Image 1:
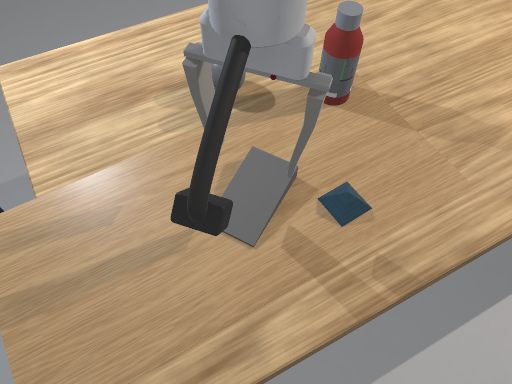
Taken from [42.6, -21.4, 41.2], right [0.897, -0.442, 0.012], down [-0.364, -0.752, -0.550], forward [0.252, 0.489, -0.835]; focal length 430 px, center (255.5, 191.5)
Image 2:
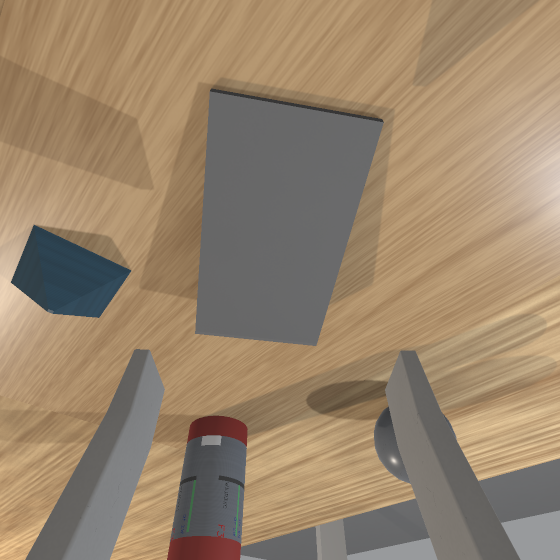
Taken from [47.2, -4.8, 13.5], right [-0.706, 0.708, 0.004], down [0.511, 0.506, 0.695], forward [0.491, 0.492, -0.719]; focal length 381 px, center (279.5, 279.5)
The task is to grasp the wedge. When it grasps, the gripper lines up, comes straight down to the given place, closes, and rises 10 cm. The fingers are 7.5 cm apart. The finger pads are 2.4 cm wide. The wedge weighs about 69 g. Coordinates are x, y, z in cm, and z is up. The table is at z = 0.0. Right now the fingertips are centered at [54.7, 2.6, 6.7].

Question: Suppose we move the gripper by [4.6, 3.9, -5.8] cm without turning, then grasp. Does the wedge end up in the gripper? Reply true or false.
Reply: false
